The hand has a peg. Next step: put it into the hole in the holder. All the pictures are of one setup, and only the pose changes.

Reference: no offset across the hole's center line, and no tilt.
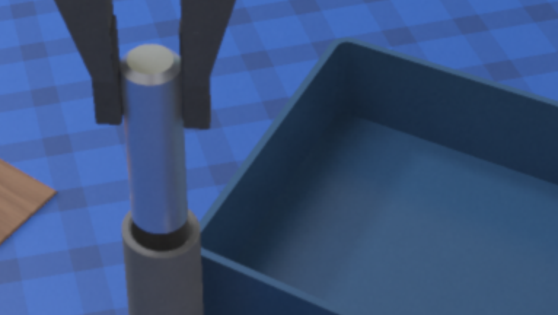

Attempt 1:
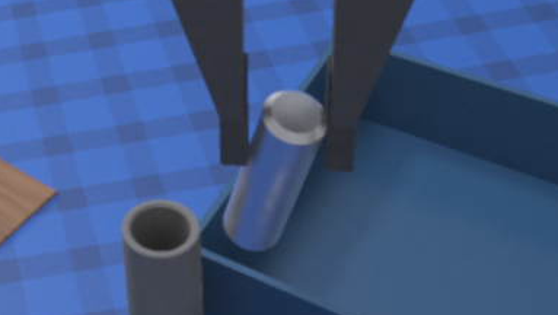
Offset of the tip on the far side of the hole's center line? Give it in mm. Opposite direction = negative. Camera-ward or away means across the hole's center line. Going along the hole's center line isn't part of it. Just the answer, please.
-2.6
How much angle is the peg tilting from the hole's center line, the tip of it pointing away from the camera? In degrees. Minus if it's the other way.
+14
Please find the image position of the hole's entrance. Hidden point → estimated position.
(160, 227)
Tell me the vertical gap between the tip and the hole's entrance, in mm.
3.0 mm

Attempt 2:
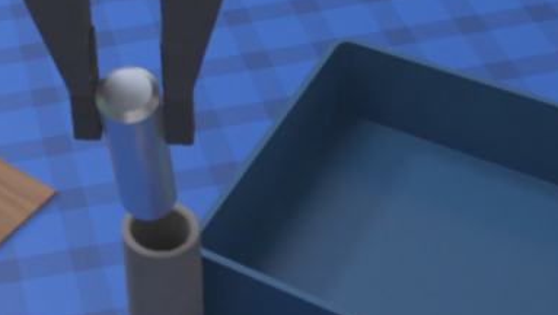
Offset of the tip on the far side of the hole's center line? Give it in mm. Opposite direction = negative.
-2.6
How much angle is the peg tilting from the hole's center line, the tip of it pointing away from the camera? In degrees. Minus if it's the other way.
+18
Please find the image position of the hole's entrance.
(160, 227)
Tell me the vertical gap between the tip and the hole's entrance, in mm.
15.6 mm

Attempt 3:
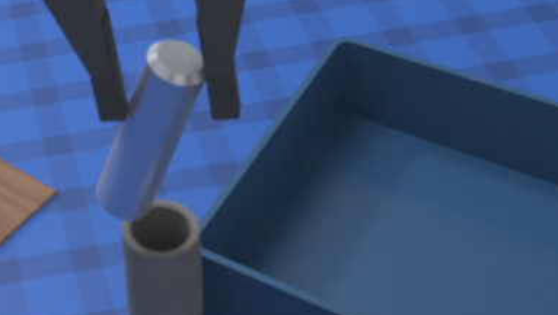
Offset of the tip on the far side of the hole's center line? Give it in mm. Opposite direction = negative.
-1.6
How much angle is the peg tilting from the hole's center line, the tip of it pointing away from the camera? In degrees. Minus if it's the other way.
+5
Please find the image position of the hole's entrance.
(160, 227)
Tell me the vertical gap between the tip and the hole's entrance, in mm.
12.9 mm

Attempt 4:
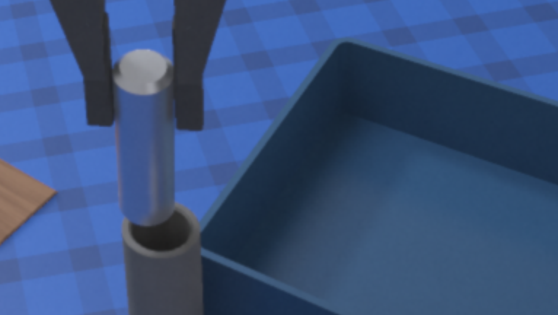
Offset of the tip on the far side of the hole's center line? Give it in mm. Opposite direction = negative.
+4.0
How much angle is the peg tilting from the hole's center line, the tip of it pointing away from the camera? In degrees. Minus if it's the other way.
+6
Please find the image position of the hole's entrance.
(160, 227)
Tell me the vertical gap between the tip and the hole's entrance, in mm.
4.4 mm
